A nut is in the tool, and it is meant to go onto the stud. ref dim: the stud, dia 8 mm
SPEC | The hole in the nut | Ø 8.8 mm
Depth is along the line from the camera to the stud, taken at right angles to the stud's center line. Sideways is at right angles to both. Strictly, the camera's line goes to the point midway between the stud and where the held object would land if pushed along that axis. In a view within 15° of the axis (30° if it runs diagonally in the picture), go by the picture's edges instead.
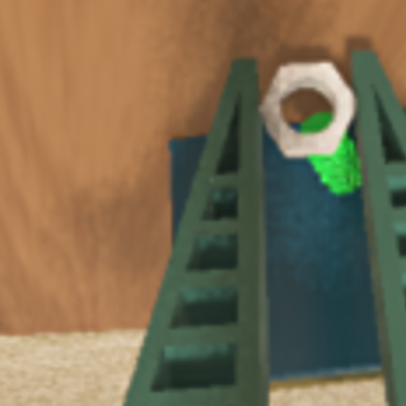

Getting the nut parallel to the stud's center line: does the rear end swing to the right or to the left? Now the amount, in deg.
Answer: 8 deg left
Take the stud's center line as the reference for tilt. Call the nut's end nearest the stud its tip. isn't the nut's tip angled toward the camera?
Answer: no
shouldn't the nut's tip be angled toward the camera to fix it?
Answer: yes
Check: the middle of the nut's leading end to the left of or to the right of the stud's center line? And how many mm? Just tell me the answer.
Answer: 0.8 mm left
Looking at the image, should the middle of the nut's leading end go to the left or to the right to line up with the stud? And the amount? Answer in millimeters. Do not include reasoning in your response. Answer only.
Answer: 0.8 mm right
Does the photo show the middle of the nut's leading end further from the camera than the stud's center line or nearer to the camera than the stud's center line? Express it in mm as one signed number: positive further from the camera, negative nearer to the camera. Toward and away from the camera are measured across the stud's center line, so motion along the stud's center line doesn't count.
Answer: 0.6
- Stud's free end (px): (322, 133)
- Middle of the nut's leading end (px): (306, 114)
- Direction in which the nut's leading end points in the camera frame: [-0.10, 0.14, 0.99]
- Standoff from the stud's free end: 9.0 mm
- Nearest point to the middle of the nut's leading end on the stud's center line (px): (312, 115)
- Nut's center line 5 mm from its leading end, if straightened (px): (300, 103)
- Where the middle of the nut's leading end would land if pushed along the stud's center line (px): (316, 132)
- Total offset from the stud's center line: 0.9 mm
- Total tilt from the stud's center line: 16 deg
